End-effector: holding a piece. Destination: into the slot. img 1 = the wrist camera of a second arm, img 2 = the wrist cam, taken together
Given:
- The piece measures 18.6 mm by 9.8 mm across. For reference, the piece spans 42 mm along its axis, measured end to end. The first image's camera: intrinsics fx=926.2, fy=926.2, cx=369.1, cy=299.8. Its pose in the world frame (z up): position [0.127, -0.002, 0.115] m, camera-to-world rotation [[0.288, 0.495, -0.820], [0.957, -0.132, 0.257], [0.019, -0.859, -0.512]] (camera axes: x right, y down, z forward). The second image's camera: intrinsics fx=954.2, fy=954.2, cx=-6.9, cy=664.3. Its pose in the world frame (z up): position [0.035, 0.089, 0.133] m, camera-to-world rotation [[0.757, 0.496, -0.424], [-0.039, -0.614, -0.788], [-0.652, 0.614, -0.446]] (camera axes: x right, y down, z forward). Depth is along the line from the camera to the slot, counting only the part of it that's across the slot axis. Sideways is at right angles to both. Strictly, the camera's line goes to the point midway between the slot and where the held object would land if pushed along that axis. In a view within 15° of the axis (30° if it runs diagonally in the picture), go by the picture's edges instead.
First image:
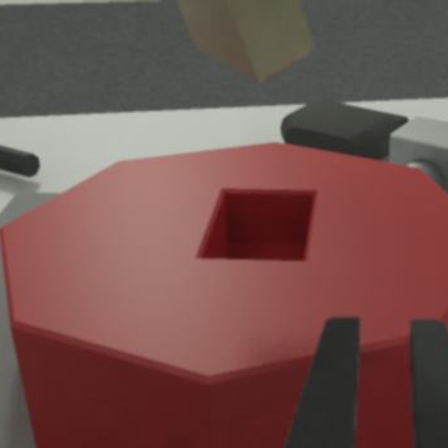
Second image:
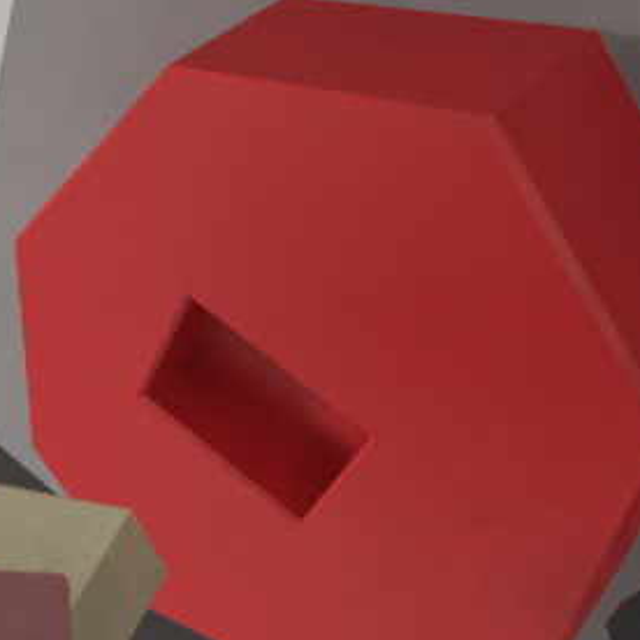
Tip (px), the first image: (255, 51)
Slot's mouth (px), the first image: (261, 222)
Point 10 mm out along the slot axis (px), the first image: (258, 162)
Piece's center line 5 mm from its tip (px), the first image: (243, 20)
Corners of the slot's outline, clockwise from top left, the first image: (224, 189), (314, 191), (303, 259), (199, 256)
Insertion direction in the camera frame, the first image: [-0.02, 0.86, 0.51]
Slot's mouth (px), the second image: (246, 416)
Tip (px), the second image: (76, 521)
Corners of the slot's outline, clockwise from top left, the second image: (188, 300), (368, 440), (298, 523), (141, 397)
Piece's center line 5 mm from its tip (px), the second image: (51, 562)
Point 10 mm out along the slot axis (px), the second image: (195, 463)
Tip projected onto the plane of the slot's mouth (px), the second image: (216, 396)
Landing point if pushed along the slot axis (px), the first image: (262, 210)

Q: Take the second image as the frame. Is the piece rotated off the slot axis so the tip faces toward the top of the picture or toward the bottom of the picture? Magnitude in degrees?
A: 16° up

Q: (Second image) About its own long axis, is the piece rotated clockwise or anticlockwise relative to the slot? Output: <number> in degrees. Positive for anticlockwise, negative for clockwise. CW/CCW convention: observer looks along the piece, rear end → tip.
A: 37

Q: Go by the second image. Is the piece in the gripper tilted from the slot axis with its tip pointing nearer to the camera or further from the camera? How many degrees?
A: 13° nearer

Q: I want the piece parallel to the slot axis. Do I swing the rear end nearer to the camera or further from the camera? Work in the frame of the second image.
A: Nearer

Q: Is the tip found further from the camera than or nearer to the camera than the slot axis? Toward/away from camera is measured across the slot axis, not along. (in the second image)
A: Further

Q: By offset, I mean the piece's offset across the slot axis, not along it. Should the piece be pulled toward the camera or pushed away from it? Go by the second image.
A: pulled

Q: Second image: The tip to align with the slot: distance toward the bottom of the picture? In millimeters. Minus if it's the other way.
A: 4

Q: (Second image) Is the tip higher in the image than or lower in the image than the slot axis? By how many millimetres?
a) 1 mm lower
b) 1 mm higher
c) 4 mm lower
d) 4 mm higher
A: d

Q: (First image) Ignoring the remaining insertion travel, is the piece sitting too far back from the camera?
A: Yes.

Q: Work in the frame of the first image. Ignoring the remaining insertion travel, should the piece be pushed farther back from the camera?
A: No.
